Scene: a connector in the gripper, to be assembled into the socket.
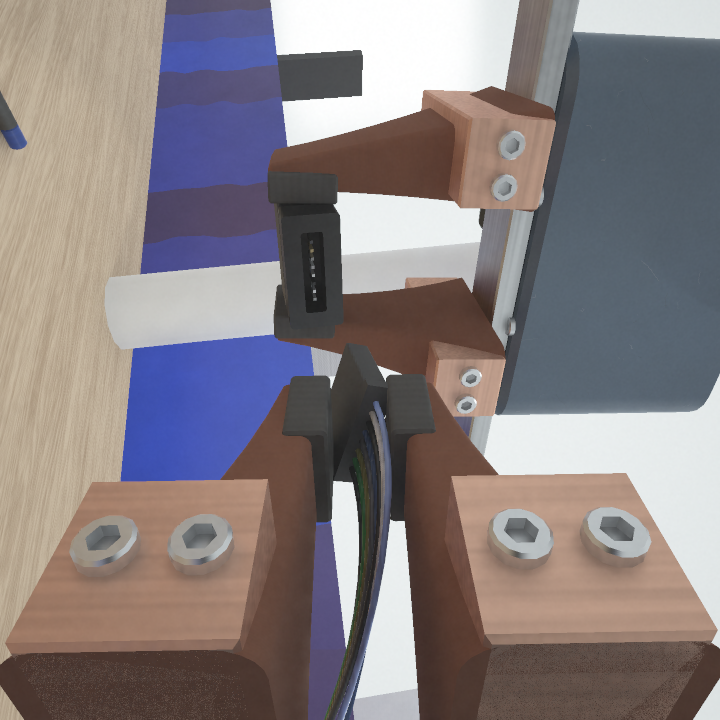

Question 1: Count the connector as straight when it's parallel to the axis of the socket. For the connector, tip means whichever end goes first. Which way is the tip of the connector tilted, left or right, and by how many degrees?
Left, 2 degrees
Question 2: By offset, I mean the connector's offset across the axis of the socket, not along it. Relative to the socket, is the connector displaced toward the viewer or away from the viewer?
Away from the viewer
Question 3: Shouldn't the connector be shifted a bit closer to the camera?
Yes
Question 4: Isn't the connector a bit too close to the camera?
No
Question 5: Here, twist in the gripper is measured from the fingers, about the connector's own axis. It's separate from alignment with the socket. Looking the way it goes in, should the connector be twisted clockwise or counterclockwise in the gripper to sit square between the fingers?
It should be twisted counterclockwise in the gripper.
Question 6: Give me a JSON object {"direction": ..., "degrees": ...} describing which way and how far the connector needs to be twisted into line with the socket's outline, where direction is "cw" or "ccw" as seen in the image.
{"direction": "ccw", "degrees": 19}
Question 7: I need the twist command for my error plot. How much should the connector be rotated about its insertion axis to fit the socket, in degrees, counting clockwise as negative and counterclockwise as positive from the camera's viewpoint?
19°
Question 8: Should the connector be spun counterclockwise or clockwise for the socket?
Counterclockwise
